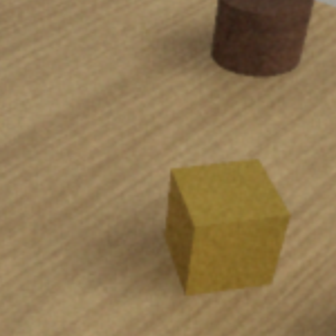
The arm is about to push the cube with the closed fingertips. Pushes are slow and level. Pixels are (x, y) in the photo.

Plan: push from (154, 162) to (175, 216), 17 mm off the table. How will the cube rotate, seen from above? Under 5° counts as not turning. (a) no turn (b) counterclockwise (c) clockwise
b
